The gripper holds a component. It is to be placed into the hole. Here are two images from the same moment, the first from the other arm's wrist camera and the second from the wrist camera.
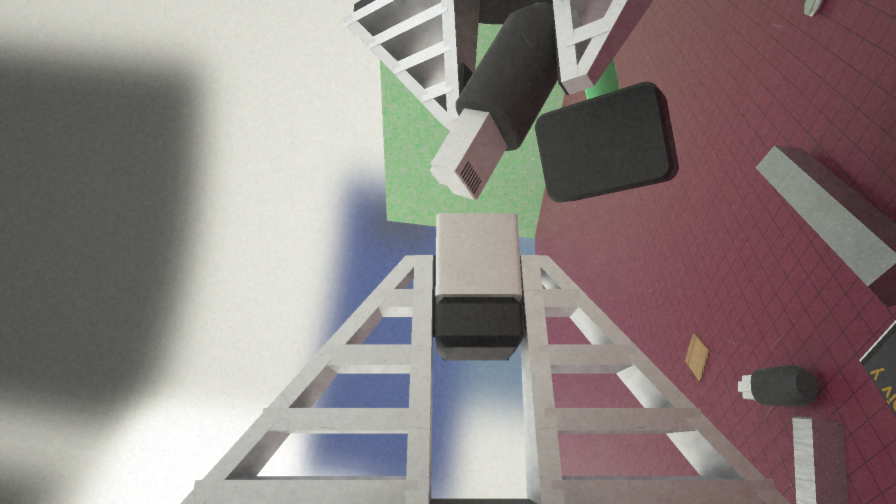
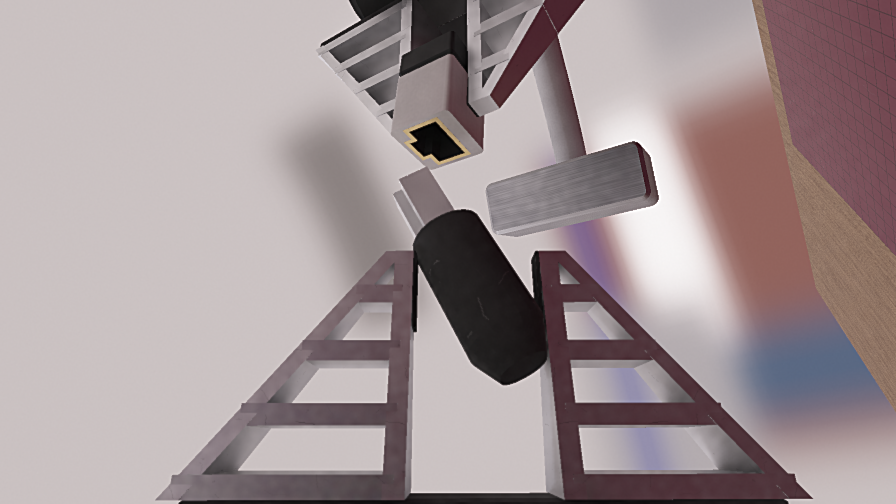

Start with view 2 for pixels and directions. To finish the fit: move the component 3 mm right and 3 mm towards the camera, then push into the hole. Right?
Not yet. Tilt the component's tail end 28° left and 13° away from the camera, pivoting on its leading end. Turn it 26° counterclockwise, as seen from its tail end. Then make that move, and guide it straight in.
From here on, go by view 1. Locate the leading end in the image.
x=453, y=183
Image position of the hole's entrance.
x=475, y=231
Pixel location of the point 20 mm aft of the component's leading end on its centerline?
x=497, y=109
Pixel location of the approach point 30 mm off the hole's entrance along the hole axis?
x=472, y=111
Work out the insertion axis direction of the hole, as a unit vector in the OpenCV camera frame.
[0.00, 0.92, -0.38]
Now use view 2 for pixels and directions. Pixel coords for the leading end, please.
x=417, y=189
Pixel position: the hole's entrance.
x=437, y=142
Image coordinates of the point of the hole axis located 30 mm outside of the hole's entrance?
x=426, y=263
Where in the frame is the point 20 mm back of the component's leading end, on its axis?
x=457, y=257
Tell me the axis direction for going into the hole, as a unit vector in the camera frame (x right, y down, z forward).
[0.06, -0.90, 0.44]
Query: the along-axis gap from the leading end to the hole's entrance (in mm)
11 mm
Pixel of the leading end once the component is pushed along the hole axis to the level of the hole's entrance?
x=421, y=148
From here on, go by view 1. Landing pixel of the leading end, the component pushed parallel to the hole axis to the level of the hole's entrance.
x=454, y=231
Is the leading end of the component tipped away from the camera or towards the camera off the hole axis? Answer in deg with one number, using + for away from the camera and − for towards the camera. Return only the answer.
+8
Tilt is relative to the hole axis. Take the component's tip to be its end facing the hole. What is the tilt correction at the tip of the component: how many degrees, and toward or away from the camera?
8° toward the camera
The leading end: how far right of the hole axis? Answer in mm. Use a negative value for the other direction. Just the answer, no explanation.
-4
